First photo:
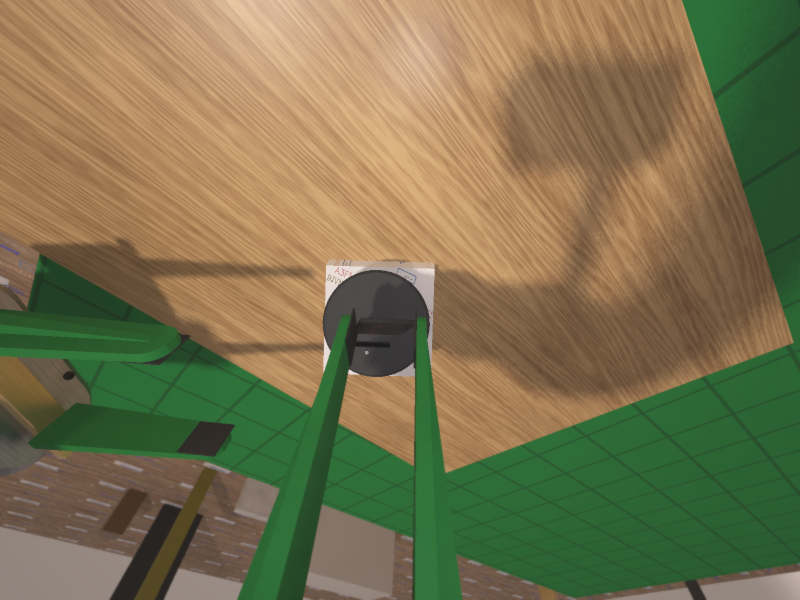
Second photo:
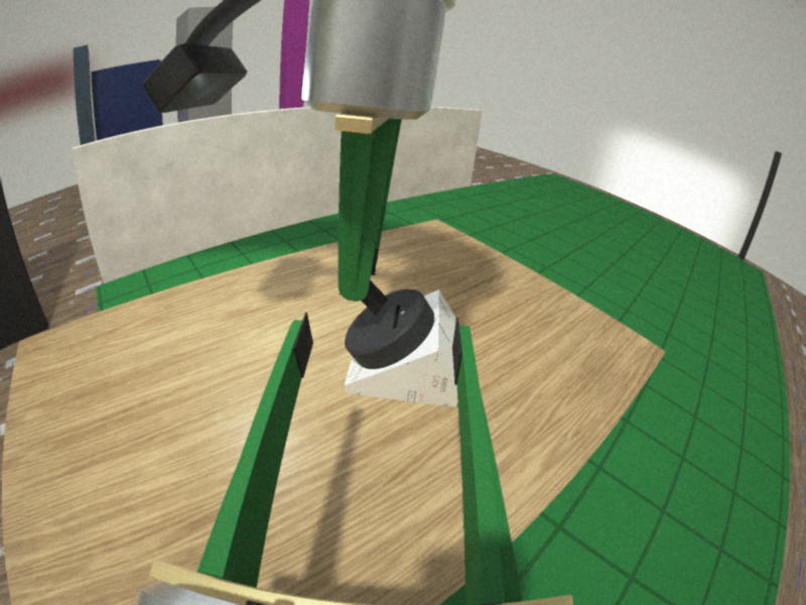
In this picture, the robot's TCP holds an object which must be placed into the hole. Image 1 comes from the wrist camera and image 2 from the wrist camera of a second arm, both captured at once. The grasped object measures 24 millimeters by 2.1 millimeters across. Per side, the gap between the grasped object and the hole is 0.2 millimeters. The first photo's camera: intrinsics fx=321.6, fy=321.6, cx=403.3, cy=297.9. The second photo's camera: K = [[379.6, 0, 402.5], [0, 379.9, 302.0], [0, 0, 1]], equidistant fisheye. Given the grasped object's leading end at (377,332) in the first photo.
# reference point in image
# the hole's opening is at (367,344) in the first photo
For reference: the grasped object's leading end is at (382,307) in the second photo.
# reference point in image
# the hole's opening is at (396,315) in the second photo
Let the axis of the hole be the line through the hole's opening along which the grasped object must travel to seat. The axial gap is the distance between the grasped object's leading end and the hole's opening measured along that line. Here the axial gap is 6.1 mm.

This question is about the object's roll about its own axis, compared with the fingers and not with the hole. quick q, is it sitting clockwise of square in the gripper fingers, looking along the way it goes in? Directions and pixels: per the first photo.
no
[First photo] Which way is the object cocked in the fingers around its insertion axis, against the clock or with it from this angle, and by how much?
Against the clock, 2°
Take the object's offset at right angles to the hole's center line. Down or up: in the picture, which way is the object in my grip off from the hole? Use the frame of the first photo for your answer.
up
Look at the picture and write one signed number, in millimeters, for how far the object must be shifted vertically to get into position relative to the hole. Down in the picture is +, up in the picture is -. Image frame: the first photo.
+7.0 mm
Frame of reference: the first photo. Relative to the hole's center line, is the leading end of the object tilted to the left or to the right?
left
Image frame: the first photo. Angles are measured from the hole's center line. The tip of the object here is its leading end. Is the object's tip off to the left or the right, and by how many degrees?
The left, 15°
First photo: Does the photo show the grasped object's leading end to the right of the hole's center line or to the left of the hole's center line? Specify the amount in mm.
right, 6.1 mm
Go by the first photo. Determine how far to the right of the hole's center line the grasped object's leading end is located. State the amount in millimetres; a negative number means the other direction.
6.1
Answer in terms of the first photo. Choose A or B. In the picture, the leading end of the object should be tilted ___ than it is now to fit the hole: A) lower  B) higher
B
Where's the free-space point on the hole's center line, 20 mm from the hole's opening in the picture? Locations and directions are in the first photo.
(361,351)
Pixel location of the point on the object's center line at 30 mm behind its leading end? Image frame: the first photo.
(388,322)
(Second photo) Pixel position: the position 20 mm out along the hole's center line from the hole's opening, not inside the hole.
(378,290)
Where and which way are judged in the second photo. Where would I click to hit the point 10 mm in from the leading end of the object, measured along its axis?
(370,295)
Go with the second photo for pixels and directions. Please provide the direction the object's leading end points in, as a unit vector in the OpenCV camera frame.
[0.68, 0.72, 0.11]
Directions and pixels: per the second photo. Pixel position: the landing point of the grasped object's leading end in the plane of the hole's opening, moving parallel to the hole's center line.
(387,314)
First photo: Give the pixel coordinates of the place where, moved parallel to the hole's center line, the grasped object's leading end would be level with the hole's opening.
(378,331)
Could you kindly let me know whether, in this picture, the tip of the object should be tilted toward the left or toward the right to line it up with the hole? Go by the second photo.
The tip should be tilted toward the left.
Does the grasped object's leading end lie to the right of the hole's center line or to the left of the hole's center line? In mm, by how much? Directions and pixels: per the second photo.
left, 4.1 mm
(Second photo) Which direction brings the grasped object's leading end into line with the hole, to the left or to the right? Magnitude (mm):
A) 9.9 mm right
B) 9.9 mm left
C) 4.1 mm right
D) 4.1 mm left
C
